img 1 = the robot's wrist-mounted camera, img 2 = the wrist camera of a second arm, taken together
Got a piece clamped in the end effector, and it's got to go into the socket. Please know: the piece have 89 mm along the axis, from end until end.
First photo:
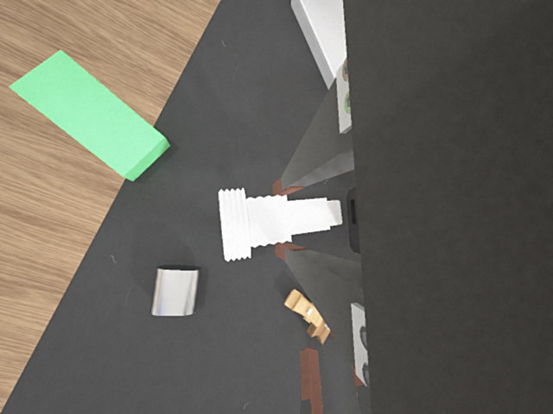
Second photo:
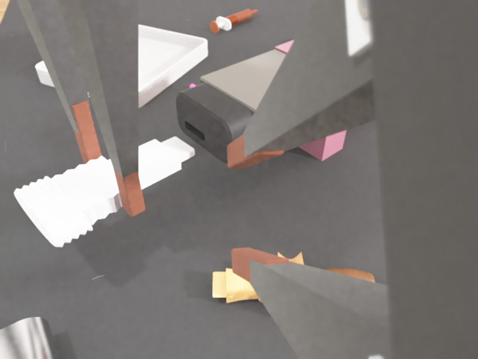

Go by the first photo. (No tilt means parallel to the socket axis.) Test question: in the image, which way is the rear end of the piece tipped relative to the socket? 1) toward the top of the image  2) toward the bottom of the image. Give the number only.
2
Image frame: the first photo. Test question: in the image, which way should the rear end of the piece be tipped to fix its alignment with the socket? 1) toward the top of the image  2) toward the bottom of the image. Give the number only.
1
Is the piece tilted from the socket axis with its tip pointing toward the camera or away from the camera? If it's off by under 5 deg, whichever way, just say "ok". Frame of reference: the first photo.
ok
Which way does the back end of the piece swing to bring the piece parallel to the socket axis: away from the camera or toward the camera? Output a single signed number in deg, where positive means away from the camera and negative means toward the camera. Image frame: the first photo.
2
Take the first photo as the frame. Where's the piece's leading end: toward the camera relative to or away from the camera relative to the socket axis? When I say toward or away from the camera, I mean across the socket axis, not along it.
Away
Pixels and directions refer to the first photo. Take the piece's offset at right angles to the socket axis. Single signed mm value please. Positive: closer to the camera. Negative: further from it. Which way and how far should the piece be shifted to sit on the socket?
7.5
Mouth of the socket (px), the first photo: [353, 212]
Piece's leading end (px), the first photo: [339, 212]
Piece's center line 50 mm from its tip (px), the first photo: [278, 219]
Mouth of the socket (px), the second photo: [194, 130]
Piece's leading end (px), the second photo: [184, 145]
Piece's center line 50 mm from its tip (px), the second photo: [108, 182]
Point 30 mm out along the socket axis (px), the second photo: [150, 150]
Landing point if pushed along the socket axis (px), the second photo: [194, 141]
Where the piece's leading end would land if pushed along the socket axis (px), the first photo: [347, 211]
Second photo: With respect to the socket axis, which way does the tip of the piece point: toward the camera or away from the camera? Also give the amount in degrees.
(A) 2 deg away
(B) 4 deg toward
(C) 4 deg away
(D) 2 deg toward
C
